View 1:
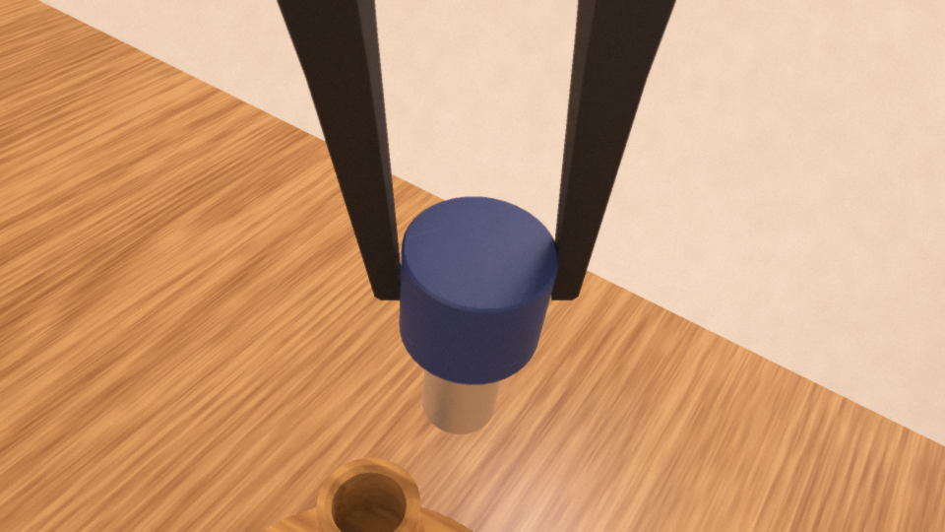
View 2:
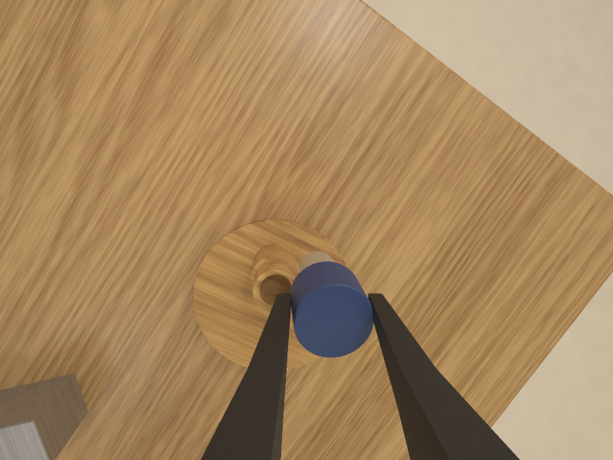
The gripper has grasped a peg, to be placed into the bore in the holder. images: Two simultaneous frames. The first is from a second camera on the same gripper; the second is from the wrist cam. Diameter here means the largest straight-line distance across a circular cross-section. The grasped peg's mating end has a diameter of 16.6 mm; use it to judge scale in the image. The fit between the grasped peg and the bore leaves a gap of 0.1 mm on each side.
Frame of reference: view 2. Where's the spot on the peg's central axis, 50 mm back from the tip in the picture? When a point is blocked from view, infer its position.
(334, 321)

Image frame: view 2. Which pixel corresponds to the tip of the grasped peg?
(316, 268)

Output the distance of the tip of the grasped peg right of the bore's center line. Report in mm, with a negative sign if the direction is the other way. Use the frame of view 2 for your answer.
21.3

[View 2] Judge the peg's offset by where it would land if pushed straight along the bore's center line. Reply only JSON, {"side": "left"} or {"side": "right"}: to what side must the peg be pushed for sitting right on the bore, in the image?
{"side": "left"}

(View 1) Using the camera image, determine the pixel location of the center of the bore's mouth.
(369, 502)

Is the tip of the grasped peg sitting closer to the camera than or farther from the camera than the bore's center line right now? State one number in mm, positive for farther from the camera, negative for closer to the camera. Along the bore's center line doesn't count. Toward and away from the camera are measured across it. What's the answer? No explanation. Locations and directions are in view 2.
-13.1

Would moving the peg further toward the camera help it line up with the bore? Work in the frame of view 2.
No

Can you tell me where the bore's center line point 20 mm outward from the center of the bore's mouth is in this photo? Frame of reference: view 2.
(276, 306)

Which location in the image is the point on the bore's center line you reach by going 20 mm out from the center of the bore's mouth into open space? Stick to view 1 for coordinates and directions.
(367, 454)

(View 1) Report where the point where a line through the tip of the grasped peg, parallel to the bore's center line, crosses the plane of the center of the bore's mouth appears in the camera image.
(453, 443)

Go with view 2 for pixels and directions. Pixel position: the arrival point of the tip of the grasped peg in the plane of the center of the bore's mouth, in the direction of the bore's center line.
(312, 258)

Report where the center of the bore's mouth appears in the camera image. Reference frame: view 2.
(275, 291)

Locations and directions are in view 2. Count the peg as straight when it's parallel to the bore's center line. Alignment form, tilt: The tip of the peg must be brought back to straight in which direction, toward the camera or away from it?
The tip must be brought back 4.5° away from the camera.

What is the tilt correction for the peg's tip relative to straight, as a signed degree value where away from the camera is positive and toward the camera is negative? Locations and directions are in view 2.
+4.5°

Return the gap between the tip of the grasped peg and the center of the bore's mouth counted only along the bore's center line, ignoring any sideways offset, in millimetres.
17.0 mm

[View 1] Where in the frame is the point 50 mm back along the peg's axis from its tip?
(480, 252)

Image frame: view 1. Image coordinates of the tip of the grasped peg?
(458, 401)

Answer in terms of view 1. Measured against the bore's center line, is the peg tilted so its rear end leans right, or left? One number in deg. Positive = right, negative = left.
0.4
